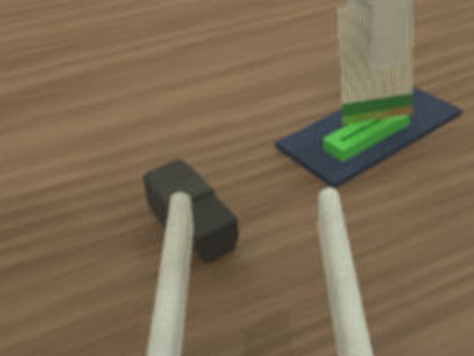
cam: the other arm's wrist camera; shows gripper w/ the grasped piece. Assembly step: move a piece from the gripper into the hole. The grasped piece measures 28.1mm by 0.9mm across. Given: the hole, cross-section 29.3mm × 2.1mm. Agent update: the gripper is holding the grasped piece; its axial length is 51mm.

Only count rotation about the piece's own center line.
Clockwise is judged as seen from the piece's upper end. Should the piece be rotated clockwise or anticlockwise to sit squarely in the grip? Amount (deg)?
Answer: Anticlockwise, 26°
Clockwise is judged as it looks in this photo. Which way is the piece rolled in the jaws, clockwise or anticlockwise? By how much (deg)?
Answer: Clockwise, 26°
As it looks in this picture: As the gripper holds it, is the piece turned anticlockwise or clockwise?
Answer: Clockwise
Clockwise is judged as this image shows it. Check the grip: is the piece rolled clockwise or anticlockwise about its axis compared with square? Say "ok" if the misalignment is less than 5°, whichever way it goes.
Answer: Clockwise
